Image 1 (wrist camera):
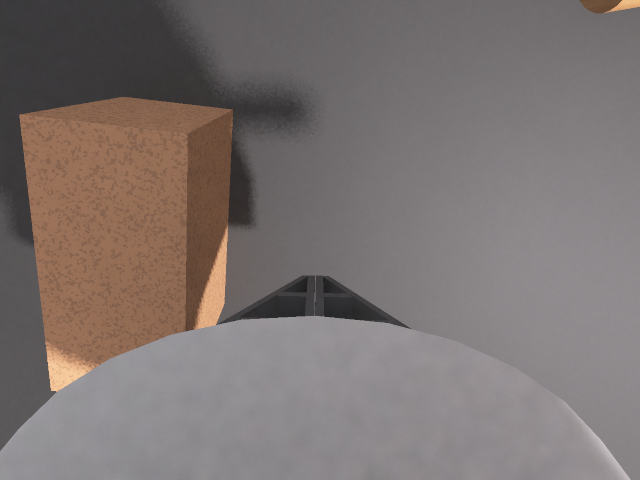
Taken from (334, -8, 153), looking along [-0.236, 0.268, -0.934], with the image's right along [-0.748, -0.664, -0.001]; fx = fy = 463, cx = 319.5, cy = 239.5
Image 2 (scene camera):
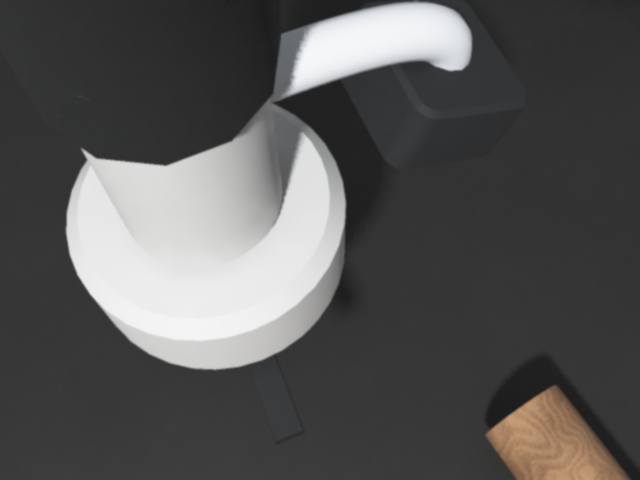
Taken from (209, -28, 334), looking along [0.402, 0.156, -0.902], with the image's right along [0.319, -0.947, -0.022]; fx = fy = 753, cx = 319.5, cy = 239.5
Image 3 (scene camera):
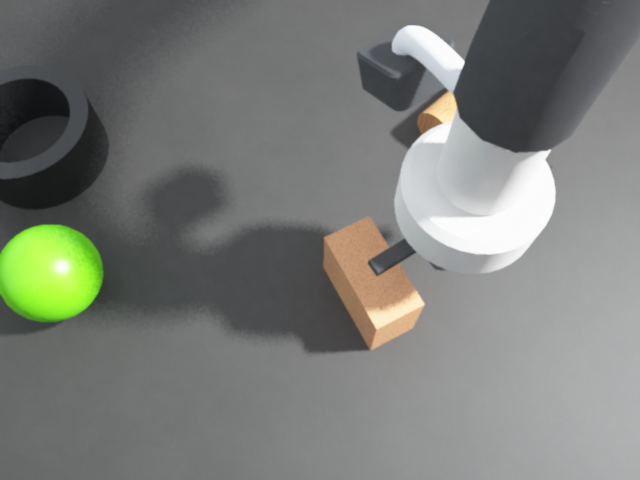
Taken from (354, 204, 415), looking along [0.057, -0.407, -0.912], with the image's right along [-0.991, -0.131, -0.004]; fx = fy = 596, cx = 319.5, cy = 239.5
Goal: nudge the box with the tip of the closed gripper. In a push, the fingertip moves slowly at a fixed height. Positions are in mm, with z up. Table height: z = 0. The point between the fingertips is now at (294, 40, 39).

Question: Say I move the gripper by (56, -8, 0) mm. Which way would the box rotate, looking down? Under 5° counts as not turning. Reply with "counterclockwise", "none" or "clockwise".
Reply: counterclockwise

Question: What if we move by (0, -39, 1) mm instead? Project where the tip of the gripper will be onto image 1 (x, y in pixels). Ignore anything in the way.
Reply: (416, 202)

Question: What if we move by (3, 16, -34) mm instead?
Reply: (279, 282)
